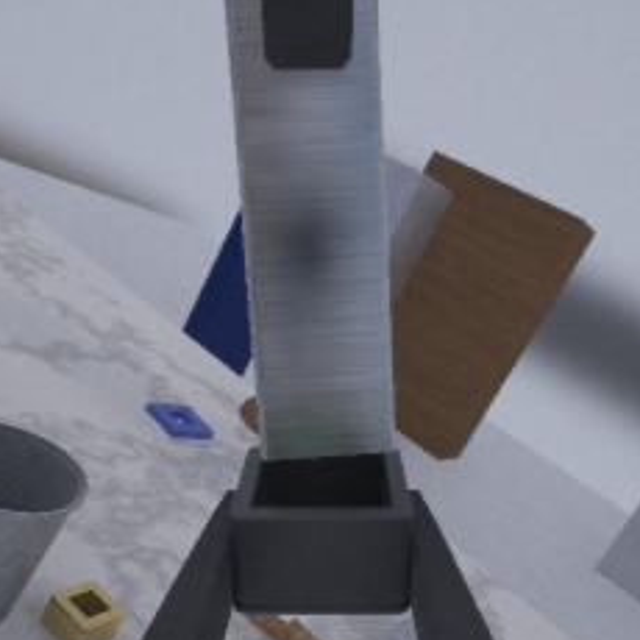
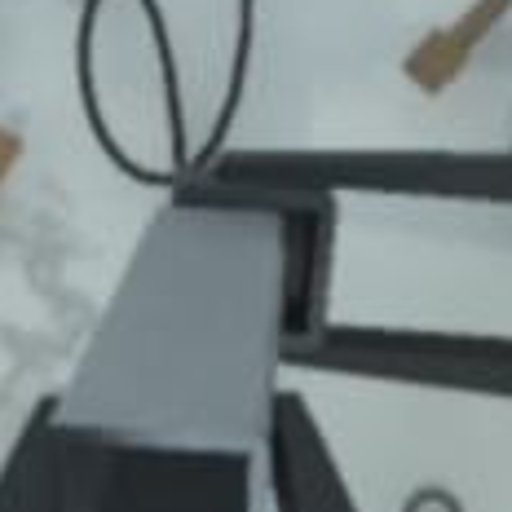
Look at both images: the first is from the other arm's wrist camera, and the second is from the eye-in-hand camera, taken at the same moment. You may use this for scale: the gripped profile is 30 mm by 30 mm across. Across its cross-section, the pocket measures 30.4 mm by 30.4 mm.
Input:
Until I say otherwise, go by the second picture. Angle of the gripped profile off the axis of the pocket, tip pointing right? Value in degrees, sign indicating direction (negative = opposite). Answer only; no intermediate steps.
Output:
6.6
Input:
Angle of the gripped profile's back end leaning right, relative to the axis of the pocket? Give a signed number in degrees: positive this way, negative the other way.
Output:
-6.6
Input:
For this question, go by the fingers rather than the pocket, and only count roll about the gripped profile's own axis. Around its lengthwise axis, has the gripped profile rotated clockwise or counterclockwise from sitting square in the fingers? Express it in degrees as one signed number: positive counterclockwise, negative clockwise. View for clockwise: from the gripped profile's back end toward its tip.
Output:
-1.6
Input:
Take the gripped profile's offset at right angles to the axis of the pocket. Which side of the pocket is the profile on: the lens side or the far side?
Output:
the lens side
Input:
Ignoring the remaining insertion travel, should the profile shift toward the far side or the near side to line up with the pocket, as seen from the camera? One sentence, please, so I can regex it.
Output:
It should shift toward the far side.
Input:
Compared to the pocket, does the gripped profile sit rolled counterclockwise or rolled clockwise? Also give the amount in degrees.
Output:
2.9° counterclockwise
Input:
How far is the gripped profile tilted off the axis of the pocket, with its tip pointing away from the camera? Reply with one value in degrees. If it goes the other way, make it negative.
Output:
-1.7
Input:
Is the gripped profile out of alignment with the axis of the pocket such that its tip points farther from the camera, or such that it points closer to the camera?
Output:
Closer
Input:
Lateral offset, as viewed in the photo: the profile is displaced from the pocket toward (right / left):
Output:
Left
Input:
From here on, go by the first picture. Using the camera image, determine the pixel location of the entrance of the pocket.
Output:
[322, 477]
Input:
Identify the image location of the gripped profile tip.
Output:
[326, 437]
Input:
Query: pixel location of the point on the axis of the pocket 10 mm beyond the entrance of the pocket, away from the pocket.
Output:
[322, 437]
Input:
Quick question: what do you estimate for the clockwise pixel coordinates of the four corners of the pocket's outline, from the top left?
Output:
[263, 451], [383, 451], [393, 507], [249, 507]
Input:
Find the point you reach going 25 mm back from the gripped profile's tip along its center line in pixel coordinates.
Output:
[320, 334]
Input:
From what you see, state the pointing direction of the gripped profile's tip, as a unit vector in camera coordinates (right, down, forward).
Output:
[0.06, 0.98, 0.20]
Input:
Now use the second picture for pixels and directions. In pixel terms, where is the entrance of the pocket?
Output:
[249, 269]
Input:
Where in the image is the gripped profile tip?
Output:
[217, 271]
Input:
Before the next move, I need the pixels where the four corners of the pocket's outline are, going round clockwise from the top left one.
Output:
[189, 201], [320, 210], [307, 334], [180, 326]
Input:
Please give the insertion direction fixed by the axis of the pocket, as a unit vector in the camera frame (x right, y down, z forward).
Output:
[-0.02, -0.24, 0.97]
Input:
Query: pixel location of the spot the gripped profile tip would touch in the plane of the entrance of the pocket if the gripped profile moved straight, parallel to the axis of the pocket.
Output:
[216, 263]
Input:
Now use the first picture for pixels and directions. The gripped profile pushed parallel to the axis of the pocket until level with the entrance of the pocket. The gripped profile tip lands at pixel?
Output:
[326, 463]
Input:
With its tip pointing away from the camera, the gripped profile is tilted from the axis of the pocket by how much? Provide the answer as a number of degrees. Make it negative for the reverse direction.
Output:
-6.1
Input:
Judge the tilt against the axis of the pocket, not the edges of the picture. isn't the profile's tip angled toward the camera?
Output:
yes
